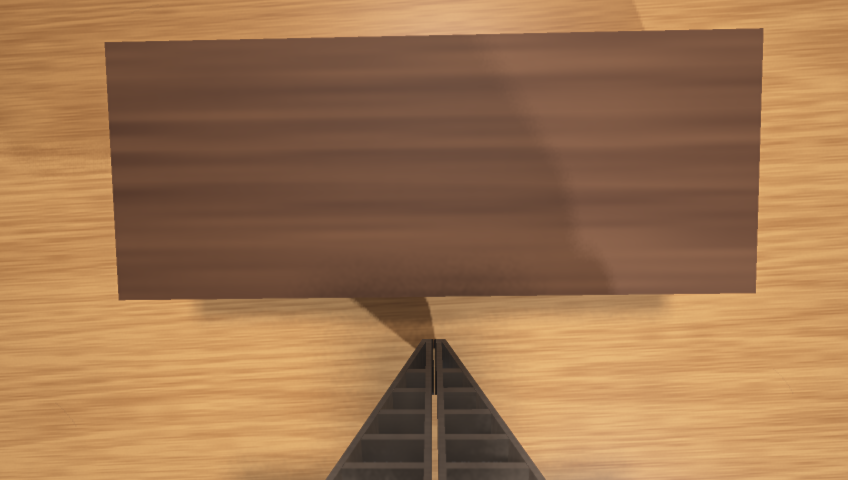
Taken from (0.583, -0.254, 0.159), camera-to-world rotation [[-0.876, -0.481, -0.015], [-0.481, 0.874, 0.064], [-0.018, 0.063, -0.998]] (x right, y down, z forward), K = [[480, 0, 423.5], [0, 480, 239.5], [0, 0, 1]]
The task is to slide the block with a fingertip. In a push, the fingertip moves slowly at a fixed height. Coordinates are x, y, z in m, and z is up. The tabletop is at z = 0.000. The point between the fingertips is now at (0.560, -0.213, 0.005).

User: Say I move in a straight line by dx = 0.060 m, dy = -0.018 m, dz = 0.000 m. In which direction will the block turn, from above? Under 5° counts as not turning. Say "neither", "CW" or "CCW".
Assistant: CW
